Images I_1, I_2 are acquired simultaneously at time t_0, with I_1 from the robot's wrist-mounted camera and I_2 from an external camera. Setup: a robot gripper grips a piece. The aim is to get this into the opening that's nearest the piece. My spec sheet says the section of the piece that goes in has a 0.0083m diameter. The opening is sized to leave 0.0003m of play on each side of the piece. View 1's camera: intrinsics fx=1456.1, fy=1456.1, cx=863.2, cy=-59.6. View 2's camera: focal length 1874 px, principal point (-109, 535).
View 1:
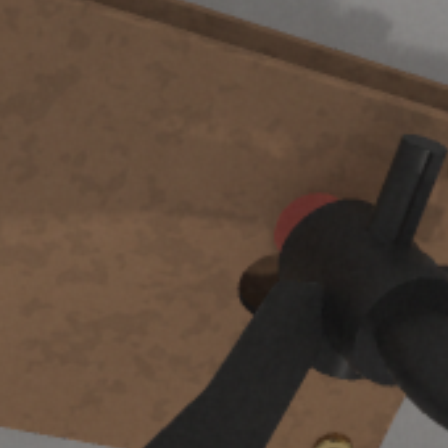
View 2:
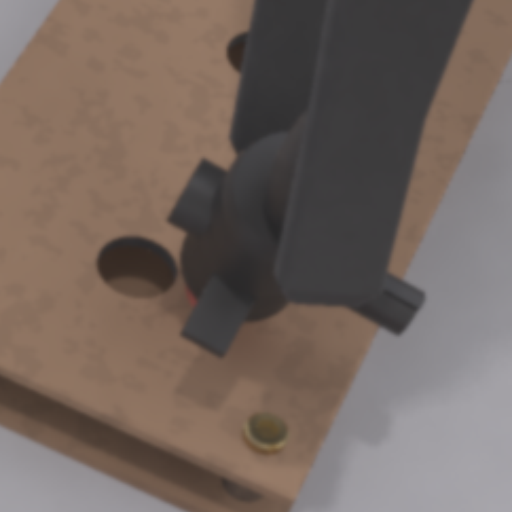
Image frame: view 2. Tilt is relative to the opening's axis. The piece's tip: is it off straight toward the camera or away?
Away, by 19°.

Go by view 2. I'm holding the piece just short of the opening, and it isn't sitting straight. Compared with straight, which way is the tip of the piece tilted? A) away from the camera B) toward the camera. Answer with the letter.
A

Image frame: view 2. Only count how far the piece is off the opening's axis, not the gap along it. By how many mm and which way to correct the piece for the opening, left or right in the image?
9.2 mm left

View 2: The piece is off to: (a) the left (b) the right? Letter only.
b

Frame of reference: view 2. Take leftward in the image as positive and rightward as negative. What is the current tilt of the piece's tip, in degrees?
7°

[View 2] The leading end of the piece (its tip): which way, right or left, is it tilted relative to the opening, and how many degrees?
Left, 7°

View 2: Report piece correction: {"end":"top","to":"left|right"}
{"end":"top","to":"left"}

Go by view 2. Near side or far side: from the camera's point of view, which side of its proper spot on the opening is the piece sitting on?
Near side

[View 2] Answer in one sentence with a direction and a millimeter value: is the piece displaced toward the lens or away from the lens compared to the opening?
It is displaced 1.0 mm toward the lens.

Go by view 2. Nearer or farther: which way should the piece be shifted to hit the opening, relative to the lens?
Farther
